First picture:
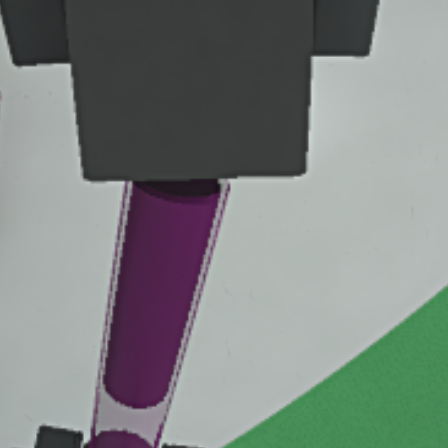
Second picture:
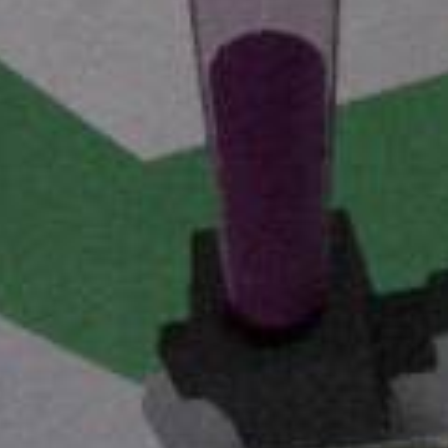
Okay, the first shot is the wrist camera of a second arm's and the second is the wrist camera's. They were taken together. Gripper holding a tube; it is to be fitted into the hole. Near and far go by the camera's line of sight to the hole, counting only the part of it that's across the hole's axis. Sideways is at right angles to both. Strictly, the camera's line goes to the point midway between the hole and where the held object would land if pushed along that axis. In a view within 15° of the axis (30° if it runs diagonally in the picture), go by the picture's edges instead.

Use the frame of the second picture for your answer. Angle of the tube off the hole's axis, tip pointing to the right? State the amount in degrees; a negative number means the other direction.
-13

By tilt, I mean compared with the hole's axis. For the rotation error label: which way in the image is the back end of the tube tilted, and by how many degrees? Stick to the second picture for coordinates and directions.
Right, 13°

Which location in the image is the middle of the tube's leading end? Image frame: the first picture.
[179, 172]

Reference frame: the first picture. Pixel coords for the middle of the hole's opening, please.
[189, 144]

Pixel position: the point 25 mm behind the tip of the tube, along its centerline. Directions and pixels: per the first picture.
[159, 267]

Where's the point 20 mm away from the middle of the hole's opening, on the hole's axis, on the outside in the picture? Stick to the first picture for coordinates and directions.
[192, 232]

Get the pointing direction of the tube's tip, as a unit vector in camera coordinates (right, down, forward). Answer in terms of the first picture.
[0.18, -0.84, -0.51]

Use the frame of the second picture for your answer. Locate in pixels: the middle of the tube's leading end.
[275, 284]

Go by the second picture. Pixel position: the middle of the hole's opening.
[272, 296]

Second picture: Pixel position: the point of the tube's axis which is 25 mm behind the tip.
[273, 220]

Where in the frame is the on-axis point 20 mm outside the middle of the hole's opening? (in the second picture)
[249, 257]

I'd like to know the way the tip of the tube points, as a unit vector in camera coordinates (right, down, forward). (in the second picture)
[0.04, 0.69, 0.72]

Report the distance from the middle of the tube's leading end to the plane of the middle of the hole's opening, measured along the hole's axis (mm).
5.9

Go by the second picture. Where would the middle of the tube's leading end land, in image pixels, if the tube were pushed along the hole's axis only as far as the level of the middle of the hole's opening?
[282, 295]

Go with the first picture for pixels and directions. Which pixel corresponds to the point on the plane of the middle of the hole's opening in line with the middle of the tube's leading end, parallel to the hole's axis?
[178, 145]
